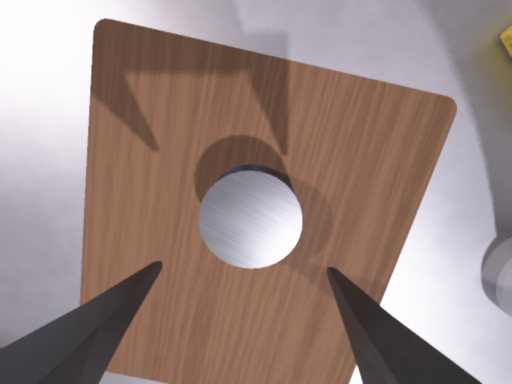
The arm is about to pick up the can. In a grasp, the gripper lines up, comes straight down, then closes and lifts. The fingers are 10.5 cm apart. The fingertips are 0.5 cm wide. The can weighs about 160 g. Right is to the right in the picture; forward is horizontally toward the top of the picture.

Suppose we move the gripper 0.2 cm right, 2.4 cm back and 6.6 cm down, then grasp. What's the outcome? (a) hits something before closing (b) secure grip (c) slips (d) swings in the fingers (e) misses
c
